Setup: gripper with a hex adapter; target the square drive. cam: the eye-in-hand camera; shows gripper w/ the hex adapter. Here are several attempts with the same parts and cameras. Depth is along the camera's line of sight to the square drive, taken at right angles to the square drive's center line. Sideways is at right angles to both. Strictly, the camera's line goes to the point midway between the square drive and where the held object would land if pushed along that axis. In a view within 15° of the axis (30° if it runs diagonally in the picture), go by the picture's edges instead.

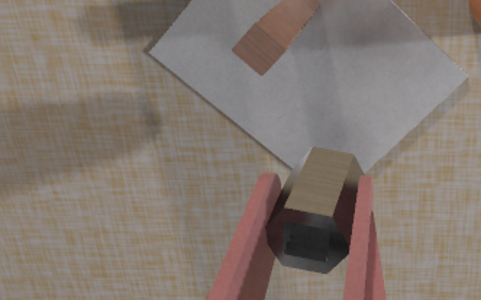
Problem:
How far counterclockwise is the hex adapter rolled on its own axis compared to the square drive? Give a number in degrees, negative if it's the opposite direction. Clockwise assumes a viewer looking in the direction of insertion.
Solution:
35.6

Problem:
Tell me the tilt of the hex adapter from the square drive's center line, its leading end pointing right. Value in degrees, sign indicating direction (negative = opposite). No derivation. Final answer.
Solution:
1.6

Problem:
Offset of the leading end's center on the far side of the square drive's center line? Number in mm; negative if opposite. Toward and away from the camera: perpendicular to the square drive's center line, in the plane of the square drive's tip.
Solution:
18.9

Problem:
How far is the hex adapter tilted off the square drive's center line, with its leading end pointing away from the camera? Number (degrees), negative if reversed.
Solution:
-11.1

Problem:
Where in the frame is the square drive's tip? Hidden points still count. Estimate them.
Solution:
(258, 50)

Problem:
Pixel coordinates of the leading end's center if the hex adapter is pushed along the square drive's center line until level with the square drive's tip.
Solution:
(334, 164)

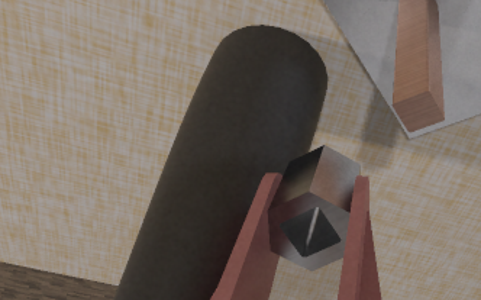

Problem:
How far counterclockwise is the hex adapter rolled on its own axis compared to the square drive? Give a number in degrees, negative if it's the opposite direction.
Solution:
2.1

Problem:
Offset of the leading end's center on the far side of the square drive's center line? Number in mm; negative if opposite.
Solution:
22.1

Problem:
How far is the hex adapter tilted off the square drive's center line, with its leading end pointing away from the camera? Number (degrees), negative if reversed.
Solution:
15.9

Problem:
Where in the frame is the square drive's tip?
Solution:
(418, 112)

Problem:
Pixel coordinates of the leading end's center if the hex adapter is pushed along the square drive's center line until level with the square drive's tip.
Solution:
(327, 172)

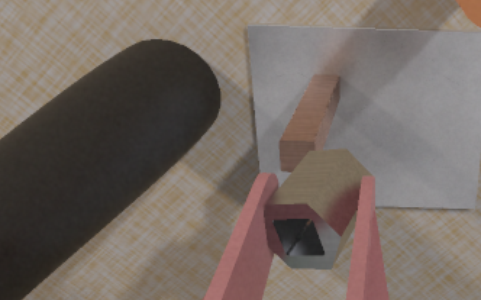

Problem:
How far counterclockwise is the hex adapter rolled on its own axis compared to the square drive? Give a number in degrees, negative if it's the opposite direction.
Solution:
14.8

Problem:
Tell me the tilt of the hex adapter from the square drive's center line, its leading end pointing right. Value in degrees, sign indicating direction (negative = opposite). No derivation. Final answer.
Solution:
12.3

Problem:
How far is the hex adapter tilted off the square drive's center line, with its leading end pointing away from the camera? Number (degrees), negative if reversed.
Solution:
-10.8

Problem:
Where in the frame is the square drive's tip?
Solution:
(297, 156)

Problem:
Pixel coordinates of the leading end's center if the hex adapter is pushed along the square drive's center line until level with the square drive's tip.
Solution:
(343, 158)

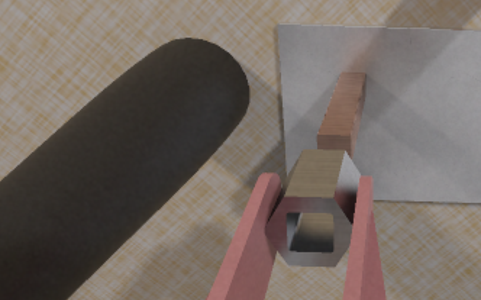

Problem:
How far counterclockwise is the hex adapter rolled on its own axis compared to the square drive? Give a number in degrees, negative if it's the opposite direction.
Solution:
0.0

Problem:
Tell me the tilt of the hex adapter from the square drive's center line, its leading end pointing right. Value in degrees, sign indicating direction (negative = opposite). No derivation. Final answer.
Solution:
0.0

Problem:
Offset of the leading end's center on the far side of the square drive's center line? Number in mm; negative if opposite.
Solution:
0.0

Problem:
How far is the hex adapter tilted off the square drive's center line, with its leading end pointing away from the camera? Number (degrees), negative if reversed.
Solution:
0.0

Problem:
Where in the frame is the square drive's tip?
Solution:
(334, 150)

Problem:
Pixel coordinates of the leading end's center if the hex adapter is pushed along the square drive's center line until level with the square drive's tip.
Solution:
(334, 150)

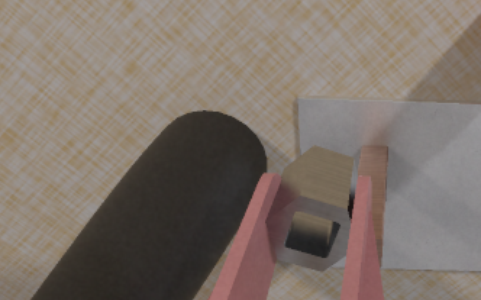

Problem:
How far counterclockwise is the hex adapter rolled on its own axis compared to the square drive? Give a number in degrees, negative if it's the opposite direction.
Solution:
-19.0

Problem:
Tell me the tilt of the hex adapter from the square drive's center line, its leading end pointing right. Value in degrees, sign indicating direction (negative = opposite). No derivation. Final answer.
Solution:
-1.8

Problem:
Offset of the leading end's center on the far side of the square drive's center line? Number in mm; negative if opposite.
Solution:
-20.5

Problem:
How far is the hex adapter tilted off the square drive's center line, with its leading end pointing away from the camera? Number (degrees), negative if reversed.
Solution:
-1.4

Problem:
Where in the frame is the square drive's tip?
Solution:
(364, 253)

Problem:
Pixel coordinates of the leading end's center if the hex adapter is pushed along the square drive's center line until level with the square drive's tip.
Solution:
(324, 178)

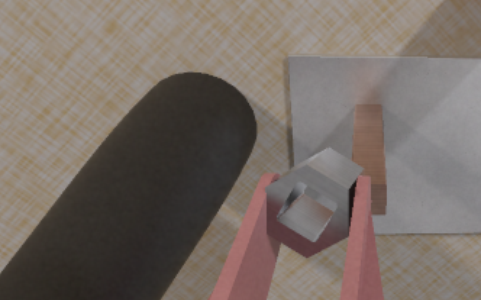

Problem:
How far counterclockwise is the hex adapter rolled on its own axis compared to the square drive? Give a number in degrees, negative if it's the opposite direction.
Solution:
-29.2

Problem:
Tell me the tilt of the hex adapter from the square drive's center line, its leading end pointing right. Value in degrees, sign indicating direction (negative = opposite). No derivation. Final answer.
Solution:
9.0

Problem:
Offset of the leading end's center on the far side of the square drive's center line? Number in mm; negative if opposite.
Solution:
-5.0

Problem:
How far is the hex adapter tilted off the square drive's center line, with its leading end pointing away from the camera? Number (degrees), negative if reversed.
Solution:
15.9

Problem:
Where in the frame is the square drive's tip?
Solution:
(368, 199)

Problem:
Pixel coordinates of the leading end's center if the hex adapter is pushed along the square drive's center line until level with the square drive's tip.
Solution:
(330, 181)

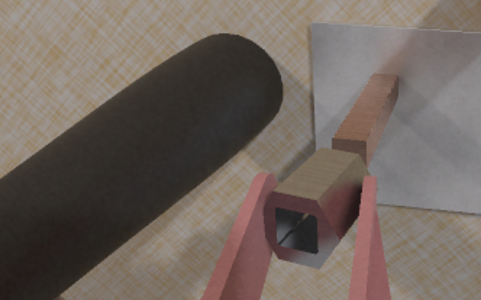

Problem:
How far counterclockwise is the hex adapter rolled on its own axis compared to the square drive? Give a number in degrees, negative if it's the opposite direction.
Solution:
0.0

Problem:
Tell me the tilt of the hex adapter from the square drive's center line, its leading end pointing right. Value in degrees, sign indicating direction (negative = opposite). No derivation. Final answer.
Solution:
9.3

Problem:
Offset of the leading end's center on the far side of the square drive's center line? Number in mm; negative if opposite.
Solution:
0.7

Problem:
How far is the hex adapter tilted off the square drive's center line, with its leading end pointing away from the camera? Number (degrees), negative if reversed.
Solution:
-4.8

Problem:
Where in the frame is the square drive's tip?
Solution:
(349, 155)

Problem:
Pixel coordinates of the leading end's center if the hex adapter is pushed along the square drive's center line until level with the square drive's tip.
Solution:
(352, 159)

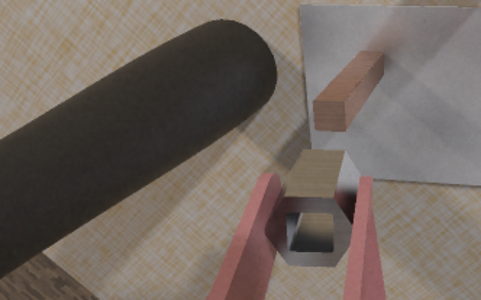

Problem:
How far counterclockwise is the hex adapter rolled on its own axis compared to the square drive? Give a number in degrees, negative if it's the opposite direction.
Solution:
-2.5

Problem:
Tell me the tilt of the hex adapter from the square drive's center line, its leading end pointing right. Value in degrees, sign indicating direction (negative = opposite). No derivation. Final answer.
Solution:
-8.8

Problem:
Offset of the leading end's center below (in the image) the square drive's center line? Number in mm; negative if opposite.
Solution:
7.3

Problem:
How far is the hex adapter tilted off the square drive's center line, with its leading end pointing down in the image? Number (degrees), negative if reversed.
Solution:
-1.0

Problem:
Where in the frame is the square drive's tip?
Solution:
(329, 116)

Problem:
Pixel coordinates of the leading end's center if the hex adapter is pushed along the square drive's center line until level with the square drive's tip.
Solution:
(350, 140)
